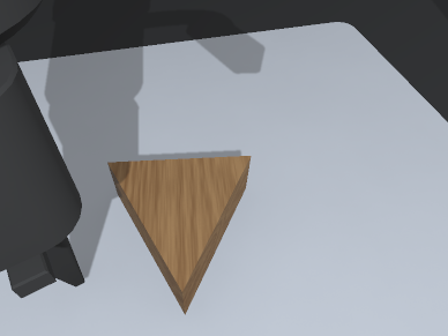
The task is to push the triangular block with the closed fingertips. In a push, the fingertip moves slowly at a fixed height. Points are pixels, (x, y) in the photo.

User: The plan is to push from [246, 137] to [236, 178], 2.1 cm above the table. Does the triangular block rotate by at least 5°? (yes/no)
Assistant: yes
